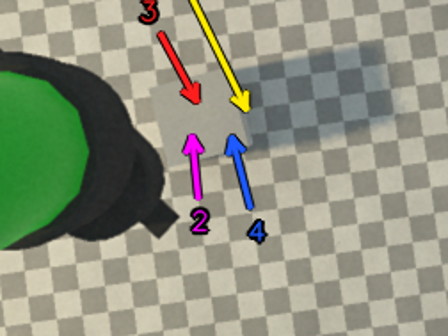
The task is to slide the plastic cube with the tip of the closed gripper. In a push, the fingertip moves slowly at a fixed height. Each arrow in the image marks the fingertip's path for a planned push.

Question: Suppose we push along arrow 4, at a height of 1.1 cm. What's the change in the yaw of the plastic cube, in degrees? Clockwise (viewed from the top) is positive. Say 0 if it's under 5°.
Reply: -18
